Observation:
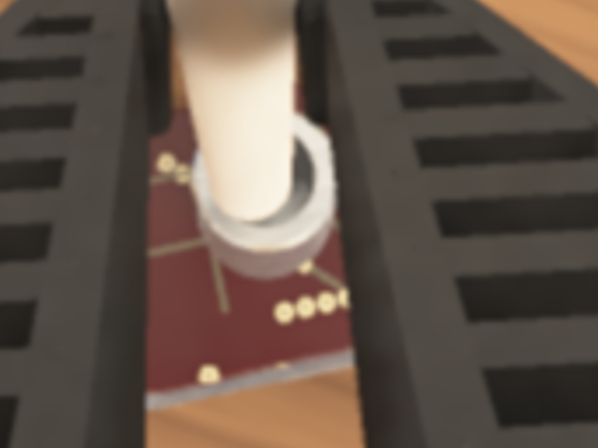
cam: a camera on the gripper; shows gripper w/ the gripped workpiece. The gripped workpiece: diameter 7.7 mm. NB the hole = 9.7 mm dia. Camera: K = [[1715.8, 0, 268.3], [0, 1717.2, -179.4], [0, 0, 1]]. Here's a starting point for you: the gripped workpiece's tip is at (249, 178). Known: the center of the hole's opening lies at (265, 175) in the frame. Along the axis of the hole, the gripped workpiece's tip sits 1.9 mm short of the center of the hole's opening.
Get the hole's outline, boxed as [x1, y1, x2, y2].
[214, 125, 316, 227]
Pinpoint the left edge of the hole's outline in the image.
(214, 175)
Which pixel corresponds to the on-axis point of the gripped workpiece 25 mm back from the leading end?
(243, 120)
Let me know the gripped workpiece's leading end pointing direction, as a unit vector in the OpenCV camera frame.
[0.01, 0.38, 0.93]
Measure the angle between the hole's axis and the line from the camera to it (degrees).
12
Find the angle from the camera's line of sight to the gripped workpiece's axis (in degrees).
10
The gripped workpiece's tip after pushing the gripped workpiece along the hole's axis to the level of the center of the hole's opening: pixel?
(249, 182)
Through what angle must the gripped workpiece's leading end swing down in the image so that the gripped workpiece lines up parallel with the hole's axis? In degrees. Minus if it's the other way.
2
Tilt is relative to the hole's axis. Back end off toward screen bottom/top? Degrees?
Toward screen bottom, 2°
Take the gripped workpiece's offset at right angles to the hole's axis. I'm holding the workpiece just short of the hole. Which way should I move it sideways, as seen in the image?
Right.
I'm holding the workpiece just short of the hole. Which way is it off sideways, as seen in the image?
Left.
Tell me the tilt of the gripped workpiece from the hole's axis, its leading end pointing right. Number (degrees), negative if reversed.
1
